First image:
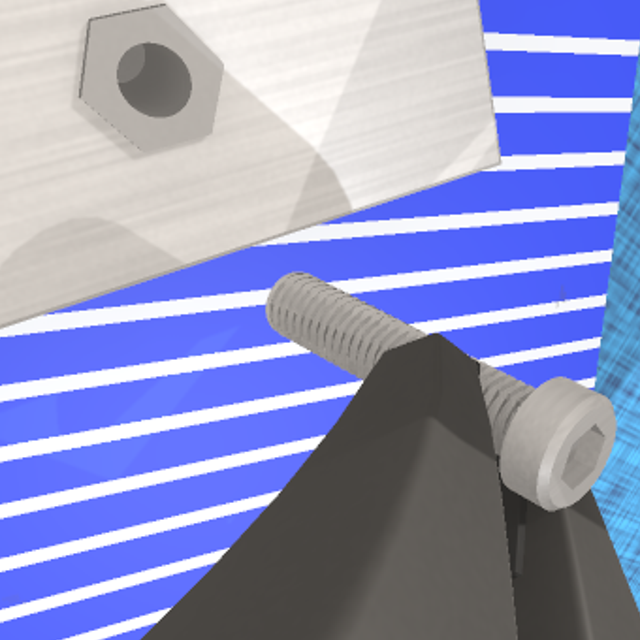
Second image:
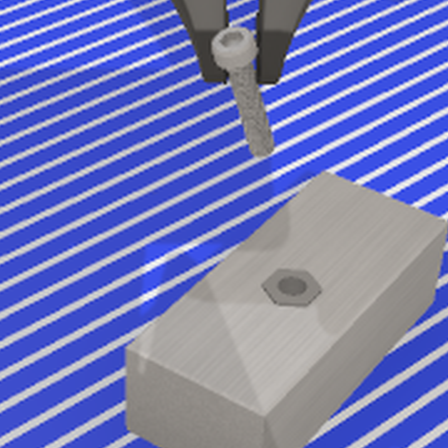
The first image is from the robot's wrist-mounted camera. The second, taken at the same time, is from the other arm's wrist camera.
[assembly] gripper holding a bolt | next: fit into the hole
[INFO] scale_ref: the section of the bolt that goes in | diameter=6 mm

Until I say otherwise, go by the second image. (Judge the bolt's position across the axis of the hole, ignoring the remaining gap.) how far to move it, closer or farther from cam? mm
closer, 7.3 mm

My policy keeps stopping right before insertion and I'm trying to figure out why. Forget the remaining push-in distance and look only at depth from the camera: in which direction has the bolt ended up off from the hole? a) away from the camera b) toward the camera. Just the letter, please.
a

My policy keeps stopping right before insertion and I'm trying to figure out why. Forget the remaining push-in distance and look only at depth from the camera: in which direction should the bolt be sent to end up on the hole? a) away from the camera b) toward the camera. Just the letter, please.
b

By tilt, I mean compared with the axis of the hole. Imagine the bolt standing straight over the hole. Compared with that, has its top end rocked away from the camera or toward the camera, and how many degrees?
Toward the camera, 11.4 degrees.

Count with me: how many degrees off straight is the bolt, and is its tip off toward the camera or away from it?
11.4 degrees, away from the camera.

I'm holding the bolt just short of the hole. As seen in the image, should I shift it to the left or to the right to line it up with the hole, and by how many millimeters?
To the right, 9.8 mm

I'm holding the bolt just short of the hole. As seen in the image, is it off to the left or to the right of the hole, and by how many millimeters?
To the left, 9.8 mm

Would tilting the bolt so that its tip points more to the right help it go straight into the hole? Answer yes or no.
no

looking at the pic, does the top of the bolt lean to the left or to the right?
left
